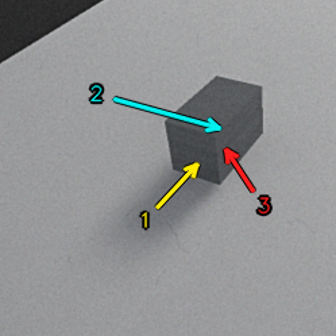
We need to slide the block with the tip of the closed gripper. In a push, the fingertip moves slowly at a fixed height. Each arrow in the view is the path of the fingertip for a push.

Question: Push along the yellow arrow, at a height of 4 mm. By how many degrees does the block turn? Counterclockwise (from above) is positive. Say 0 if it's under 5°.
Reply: 0
